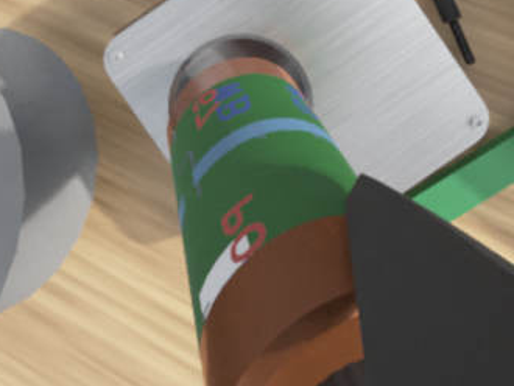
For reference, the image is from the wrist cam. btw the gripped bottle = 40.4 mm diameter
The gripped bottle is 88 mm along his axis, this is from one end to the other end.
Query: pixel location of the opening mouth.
(240, 106)
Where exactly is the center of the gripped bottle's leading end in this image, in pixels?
(235, 116)
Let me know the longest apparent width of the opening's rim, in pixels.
133
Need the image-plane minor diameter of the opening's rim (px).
131
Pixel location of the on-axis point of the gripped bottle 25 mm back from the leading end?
(257, 174)
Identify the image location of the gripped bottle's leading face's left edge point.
(174, 118)
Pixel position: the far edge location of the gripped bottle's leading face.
(222, 170)
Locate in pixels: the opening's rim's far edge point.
(229, 171)
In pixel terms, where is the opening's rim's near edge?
(252, 40)
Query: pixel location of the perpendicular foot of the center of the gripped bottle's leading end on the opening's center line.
(238, 119)
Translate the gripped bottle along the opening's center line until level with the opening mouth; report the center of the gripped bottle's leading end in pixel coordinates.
(237, 103)
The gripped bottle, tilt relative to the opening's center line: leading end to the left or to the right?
left
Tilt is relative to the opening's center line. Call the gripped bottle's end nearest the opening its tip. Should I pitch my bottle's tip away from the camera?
Yes.
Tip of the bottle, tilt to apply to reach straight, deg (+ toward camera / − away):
-8°
